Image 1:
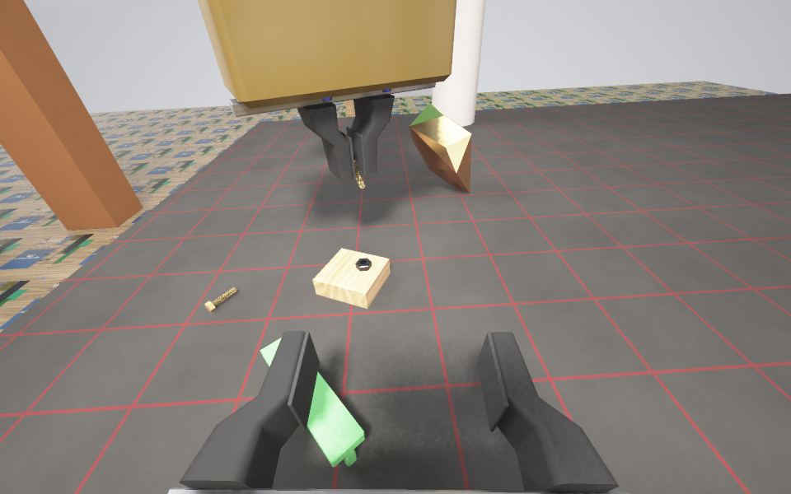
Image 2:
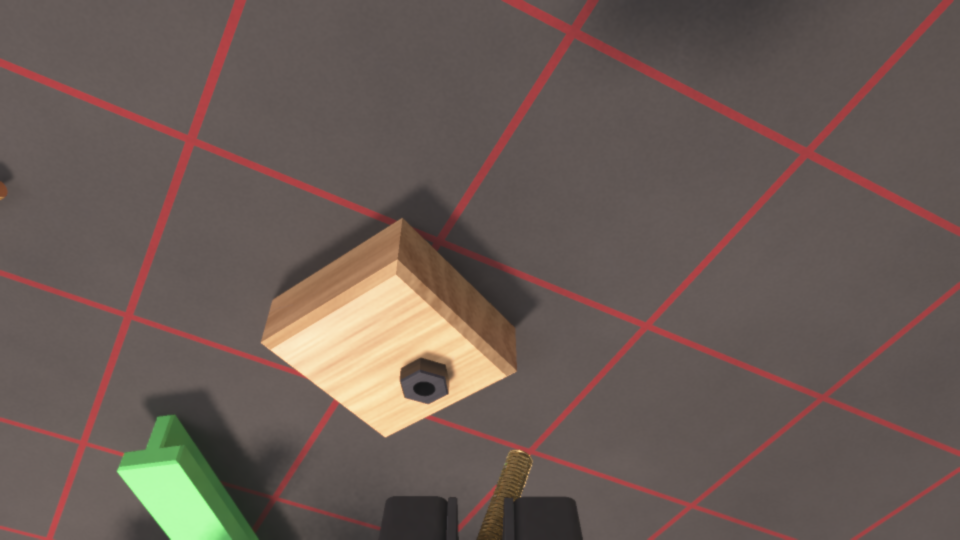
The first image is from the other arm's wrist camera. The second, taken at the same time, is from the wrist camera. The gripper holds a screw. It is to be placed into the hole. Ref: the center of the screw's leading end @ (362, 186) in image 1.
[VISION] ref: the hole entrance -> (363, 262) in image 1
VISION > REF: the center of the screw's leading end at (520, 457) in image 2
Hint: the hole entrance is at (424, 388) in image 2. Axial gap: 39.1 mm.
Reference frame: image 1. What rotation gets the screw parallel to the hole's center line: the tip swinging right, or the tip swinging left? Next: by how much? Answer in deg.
16 deg left
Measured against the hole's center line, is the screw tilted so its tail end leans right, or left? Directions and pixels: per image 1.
Left
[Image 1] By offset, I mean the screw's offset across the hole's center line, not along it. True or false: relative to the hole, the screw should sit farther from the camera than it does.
False
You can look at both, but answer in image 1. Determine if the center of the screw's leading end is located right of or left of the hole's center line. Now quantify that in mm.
5 mm right
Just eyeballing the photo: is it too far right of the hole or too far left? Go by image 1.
It's too far right.
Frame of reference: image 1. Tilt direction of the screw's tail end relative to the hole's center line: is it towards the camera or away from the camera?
Towards
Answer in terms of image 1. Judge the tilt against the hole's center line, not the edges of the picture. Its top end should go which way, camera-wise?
Away from the camera.
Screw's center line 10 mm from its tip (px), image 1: (357, 175)
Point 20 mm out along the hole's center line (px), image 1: (360, 237)
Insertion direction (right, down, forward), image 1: [0.04, 0.81, 0.58]
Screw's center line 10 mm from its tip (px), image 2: (500, 513)
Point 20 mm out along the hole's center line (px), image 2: (418, 468)
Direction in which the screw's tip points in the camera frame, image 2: [0.33, -0.65, 0.69]
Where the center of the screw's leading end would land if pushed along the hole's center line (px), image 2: (513, 284)
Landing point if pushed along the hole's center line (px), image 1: (367, 234)
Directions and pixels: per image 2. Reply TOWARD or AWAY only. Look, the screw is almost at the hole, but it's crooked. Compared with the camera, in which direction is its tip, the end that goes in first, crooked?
TOWARD
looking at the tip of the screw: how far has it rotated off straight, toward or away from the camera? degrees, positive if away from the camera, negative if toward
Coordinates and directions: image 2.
-3°
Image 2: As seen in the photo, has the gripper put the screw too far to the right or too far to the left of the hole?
It has put it too far to the right.
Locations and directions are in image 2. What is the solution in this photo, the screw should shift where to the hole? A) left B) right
A
